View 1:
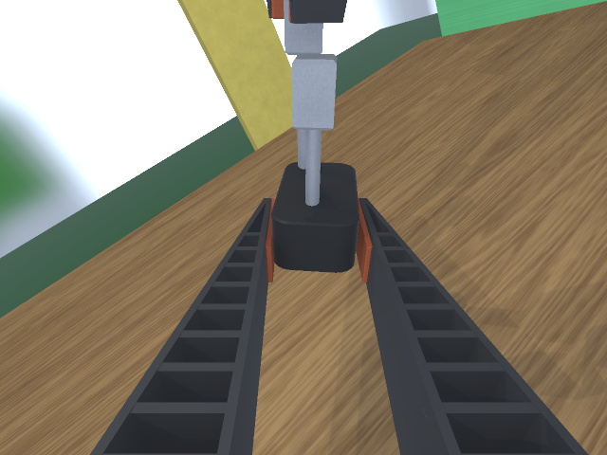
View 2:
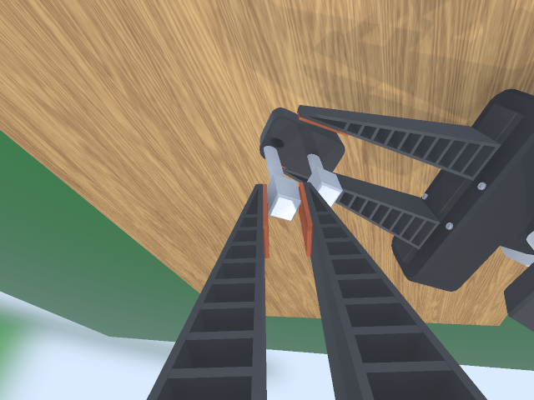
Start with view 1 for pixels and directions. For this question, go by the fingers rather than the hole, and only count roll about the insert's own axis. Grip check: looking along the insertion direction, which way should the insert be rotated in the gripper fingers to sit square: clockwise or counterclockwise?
Counterclockwise
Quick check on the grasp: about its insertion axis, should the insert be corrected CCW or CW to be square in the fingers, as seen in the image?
CCW
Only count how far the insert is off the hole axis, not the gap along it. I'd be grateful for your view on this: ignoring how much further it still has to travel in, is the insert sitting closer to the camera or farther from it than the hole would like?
farther
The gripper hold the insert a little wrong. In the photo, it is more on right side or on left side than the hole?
Left side
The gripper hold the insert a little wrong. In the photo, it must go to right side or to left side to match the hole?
Right side
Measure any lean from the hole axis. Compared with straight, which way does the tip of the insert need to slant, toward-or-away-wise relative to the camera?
Toward the camera
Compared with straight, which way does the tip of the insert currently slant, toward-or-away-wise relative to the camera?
Away from the camera
